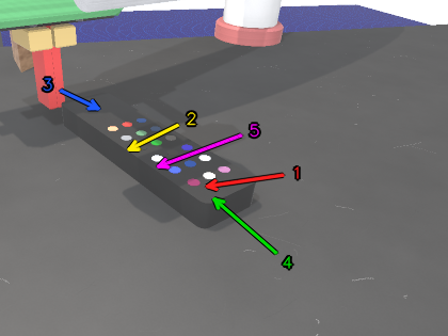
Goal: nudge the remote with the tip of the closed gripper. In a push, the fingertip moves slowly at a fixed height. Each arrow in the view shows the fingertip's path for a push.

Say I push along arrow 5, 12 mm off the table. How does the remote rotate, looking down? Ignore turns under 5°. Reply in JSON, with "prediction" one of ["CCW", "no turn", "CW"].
{"prediction": "CW"}

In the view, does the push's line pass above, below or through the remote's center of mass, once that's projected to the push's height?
Below it

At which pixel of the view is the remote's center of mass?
(144, 147)

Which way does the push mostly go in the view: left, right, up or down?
left

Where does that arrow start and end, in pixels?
From (240, 135) to (158, 166)
